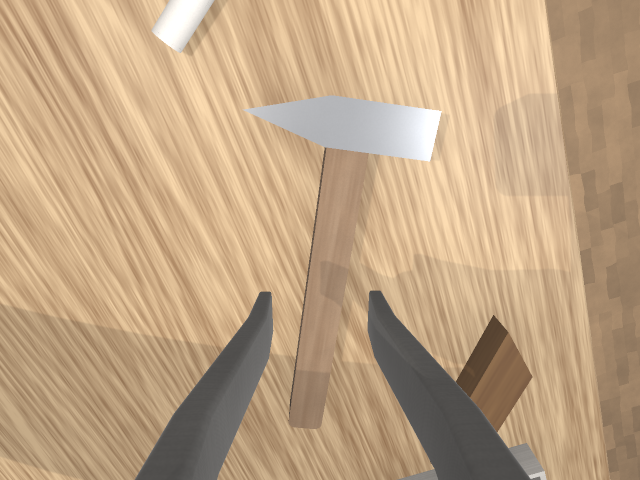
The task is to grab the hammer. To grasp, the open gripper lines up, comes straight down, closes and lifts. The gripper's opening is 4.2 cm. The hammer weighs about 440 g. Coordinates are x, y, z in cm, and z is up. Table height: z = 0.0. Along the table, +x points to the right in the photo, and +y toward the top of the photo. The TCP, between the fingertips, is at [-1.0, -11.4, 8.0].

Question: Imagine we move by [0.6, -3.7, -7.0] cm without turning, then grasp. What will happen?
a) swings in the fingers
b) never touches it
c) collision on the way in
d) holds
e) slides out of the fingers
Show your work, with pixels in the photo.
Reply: Open fingertips: [294, 307] and [360, 307]
Their height above the table: 1.0 cm
Way in: clear.
The fingers overlap it by 0.9 cm from their tips.
Width at the pads: 2.4 cm
Once gripped, the pads press on it about 5° from head-on.
Weight: about 440 g
Center of mass: [352, 147], 10.1 cm horizontally from the middle of where it's gripped
That's more twist than the pads can resist.
Answer: a

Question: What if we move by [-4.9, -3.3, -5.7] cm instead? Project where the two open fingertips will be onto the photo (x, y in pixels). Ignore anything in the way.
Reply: [201, 314] and [271, 313]

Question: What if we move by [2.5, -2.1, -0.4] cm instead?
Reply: [329, 347] and [419, 346]

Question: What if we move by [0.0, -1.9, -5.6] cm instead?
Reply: [282, 291] and [353, 291]

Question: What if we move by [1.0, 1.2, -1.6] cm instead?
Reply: [296, 271] and [386, 271]

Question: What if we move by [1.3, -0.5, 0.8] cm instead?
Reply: [301, 332] and [400, 331]

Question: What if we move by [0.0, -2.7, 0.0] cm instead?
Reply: [274, 363] and [365, 362]

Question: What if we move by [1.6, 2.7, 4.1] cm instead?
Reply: [307, 304] and [439, 302]
